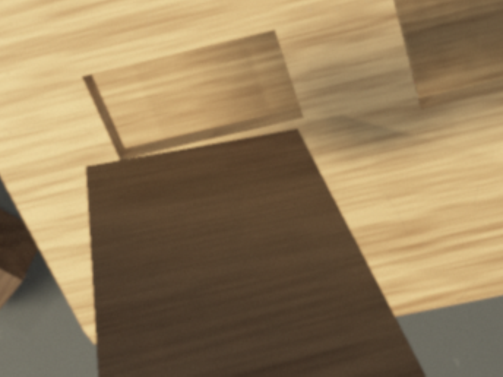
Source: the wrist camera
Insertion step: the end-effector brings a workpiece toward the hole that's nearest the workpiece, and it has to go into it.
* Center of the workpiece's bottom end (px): (199, 188)
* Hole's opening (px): (194, 97)
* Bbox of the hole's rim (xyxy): [81, 29, 303, 160]
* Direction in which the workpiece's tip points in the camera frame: [-0.31, -0.41, 0.86]
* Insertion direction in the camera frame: [-0.01, -0.42, 0.91]
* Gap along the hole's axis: 17 mm
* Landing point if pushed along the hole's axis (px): (211, 140)
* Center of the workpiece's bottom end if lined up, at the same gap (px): (180, 142)
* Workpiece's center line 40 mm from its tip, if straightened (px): (159, 350)
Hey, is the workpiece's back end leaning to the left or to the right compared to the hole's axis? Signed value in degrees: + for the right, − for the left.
+17
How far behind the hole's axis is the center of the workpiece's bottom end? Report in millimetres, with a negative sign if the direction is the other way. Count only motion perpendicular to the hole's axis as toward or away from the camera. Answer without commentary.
+9
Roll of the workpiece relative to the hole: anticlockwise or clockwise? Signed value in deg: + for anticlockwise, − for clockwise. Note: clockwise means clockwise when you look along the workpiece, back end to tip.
-15
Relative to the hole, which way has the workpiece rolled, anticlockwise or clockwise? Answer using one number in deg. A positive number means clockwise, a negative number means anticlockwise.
+15
